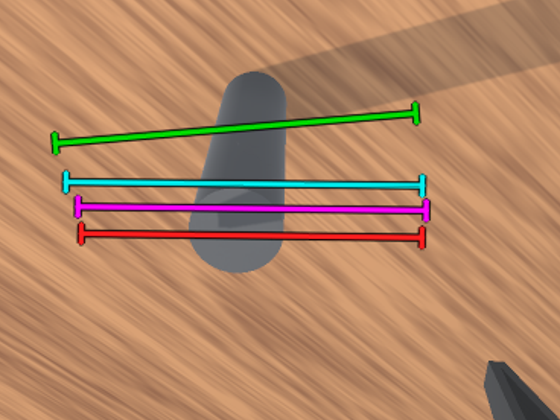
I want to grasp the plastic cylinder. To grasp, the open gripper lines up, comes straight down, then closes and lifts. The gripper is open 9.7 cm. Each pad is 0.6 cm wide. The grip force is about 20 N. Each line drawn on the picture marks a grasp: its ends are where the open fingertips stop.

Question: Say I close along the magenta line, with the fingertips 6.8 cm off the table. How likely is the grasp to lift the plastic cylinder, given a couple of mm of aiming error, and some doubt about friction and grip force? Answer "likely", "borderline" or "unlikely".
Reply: likely
